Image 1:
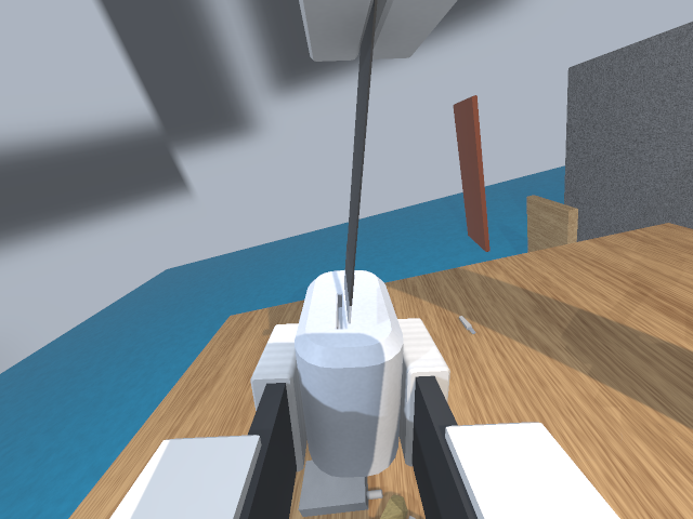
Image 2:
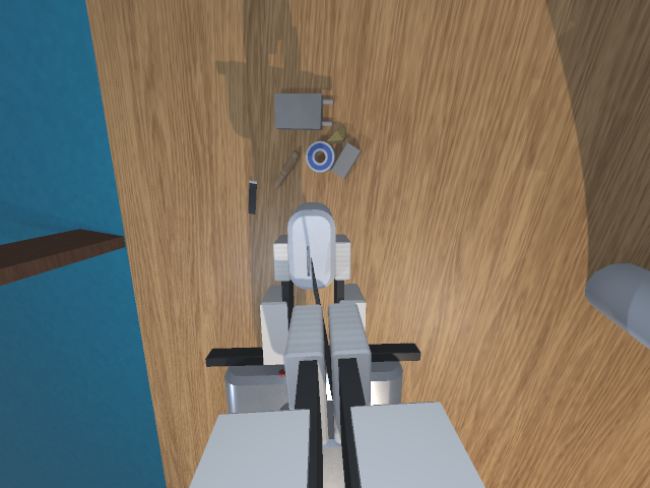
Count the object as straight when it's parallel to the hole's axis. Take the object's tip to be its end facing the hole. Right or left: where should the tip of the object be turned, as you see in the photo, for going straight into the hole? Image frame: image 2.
right
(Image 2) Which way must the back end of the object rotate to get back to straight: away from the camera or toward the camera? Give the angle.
Toward the camera, 5°
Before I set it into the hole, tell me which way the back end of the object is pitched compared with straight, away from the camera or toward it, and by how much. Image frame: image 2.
Away from the camera by 5°
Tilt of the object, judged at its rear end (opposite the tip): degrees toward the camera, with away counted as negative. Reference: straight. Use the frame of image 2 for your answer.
-5°
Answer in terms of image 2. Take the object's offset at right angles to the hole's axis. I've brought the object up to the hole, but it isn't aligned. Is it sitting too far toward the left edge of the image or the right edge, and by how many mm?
The right edge, 2 mm
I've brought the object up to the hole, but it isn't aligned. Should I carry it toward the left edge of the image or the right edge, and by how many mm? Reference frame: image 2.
The left edge, 2 mm
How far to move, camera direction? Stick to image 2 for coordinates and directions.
3 mm toward the camera.
